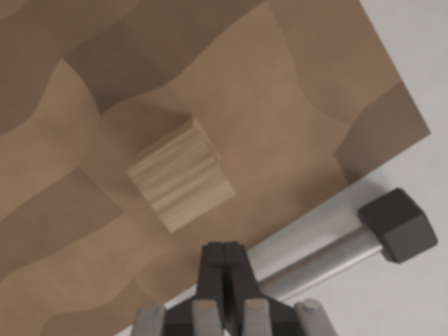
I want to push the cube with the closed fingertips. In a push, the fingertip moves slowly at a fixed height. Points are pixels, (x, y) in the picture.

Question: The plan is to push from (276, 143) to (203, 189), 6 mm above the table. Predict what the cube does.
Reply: It slides, and turns clockwise by about 55° (seen from above).
